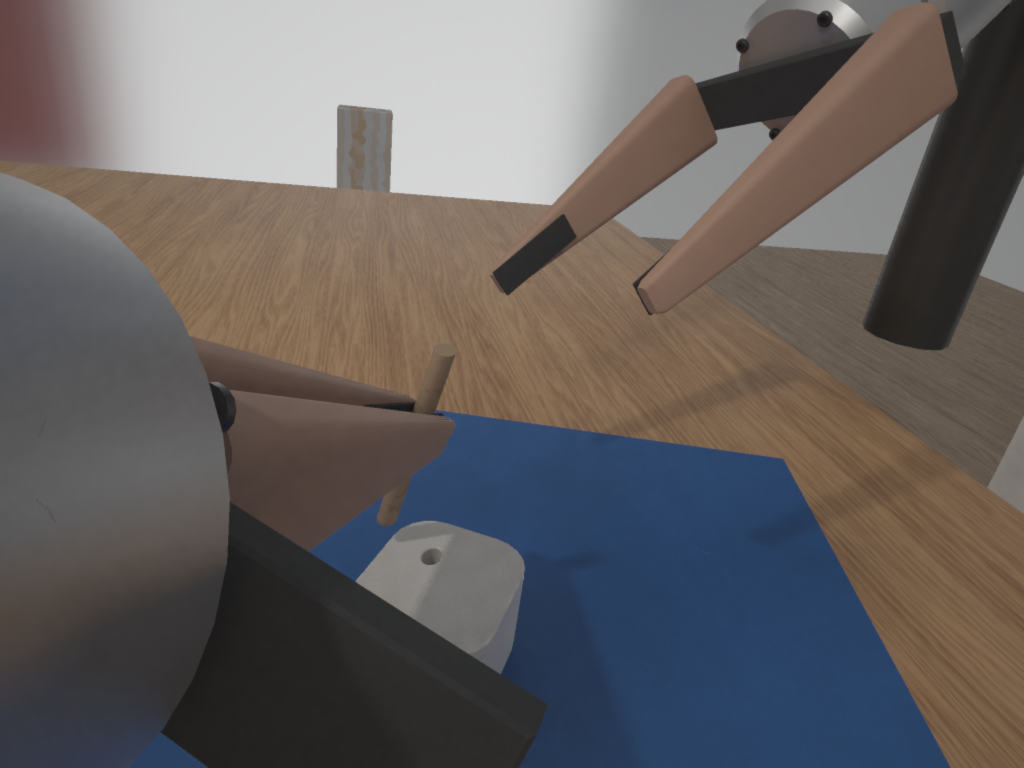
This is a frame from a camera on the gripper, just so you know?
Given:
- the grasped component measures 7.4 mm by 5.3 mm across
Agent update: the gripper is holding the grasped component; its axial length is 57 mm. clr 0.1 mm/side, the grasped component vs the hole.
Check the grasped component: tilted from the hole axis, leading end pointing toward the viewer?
No
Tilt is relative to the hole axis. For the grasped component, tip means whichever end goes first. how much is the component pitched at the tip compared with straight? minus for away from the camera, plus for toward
-5.1°
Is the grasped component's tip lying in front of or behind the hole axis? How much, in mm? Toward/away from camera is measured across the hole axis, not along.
6.2 mm behind
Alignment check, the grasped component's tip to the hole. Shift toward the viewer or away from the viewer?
Toward
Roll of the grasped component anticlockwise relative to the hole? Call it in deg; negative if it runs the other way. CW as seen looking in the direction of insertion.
-3.6
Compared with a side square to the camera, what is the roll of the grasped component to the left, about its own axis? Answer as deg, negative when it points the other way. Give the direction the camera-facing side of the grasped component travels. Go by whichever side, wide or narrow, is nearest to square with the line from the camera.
19.5
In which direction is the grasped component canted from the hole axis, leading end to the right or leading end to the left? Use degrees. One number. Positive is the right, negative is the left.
-12.8
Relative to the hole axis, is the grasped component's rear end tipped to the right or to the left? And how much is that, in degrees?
12.8° right
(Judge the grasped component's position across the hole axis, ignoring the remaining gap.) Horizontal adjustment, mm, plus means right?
13.4 mm
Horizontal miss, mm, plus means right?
-13.4 mm
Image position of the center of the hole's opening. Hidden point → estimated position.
(431, 555)
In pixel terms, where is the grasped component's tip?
(387, 517)
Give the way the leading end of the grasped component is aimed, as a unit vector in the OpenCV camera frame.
[-0.34, 0.82, 0.47]
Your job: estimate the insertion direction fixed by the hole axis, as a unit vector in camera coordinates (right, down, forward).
[-0.11, 0.89, 0.44]
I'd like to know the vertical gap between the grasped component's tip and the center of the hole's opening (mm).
8.0
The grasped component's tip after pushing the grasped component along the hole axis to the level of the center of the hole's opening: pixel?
(386, 540)
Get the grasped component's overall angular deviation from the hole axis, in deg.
13.8
